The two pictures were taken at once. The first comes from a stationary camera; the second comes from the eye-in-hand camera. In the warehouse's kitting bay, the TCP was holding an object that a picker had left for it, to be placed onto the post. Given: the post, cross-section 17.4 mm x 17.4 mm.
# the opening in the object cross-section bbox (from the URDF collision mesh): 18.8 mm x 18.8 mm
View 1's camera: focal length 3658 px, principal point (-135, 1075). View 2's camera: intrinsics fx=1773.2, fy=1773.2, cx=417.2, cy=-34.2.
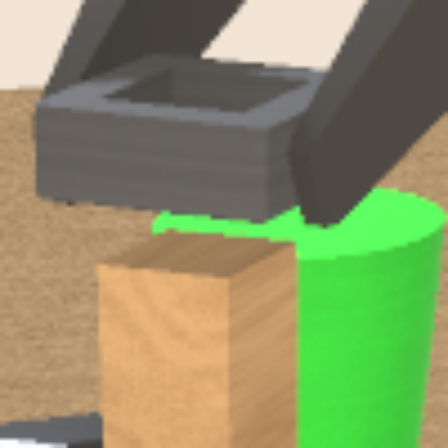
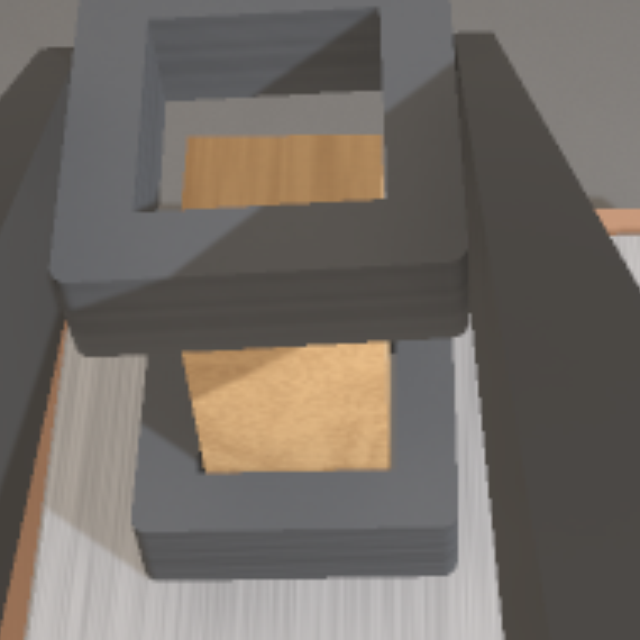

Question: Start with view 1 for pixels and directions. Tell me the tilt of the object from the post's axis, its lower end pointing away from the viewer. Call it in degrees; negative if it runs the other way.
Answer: 0
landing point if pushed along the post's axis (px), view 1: (207, 247)
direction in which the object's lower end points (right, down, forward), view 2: [0.03, 0.67, 0.74]
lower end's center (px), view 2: (274, 186)
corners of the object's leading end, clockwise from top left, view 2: (103, 53), (449, 34), (470, 339), (73, 360)
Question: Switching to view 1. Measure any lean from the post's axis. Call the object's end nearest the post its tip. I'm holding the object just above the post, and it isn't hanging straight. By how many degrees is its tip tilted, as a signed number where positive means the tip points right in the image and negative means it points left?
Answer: -2°
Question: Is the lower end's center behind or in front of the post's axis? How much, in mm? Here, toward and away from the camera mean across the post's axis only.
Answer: behind, 2.2 mm
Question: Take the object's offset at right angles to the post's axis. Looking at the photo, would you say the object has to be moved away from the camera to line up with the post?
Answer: No
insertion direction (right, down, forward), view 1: [0.06, 0.89, 0.46]
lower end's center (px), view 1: (206, 182)
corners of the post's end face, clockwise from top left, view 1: (97, 264), (168, 228), (296, 241), (227, 278)
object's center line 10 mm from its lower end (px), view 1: (206, 97)
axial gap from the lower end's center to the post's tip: 7.8 mm
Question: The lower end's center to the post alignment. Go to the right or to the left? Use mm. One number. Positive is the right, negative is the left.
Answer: -1.2
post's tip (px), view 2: (281, 216)
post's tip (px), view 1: (197, 252)
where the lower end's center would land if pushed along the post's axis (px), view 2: (280, 240)
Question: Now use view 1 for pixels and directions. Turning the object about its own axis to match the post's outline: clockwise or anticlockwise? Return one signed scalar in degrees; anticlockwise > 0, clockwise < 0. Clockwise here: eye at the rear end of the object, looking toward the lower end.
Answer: -2
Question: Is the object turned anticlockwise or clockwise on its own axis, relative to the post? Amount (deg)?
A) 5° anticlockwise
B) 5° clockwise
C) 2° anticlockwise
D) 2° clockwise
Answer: C
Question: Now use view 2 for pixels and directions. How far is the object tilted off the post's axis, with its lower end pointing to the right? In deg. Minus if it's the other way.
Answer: 2
